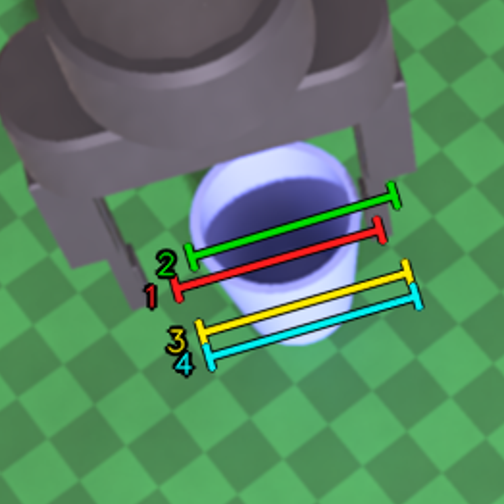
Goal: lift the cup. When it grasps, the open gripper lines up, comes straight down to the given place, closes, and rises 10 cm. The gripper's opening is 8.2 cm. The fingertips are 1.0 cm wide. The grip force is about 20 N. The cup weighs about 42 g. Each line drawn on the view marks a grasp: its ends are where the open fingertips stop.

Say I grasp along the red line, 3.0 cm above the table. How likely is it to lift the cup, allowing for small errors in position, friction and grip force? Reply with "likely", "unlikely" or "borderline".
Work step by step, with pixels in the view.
Open fingertips: [176, 288] and [379, 230]
Way in: clear.
The fingers overlap it by 4.4 cm from their tips.
Width at the pads: 5.8 cm
Once gripped, the pads press on it about 5° from head-on.
Weight: about 42 g
Center of mass: [287, 258], 0.3 cm horizontally from the middle of where it's gripped
The pads can hold that.
Answer: likely
